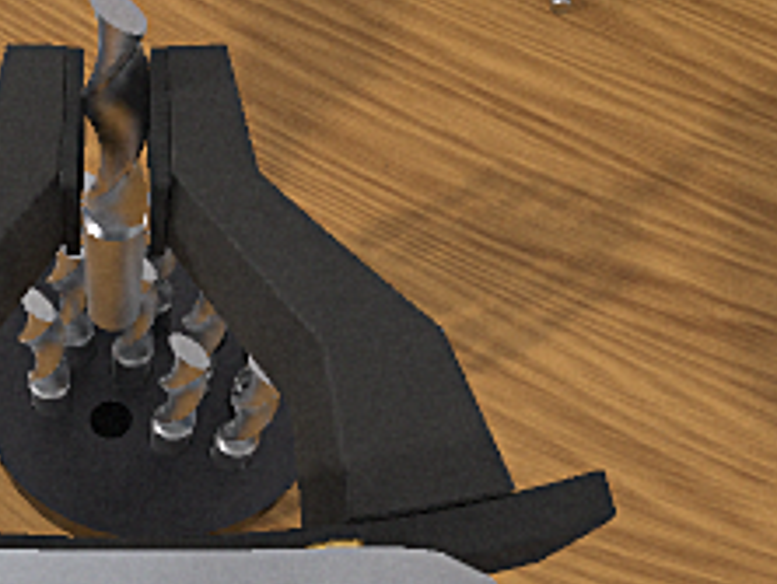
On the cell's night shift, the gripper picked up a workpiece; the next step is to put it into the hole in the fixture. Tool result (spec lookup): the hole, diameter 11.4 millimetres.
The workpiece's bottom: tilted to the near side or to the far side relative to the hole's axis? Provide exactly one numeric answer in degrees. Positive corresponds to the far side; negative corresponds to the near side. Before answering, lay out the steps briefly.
If it were straight, the workpiece would be seen about 25° from end-on
It's seen about 25° from end-on
Its top leans 25 - 25 = 0°
Answer: 0
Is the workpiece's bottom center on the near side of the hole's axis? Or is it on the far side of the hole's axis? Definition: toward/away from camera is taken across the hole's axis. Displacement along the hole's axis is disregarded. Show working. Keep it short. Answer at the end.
Bottom at (113, 309), hole at (110, 419)
Gap along the axis ≈ 71.9 mm
Pushed straight in, it lands at (112, 414)
Its miss has a component of 5.4 px to the far side
Scale that way ≈ 3.31 px/mm
Offset = 5.4 / 3.31 = 1.6 mm
Answer: Far side
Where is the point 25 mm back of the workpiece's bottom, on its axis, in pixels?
(114, 252)
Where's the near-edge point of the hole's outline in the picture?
(110, 438)
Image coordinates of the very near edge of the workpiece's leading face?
(113, 327)
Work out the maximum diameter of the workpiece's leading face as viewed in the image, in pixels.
42
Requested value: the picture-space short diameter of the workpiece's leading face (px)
36
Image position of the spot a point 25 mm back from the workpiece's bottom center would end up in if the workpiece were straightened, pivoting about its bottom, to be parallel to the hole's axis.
(114, 252)
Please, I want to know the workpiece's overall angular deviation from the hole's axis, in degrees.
0
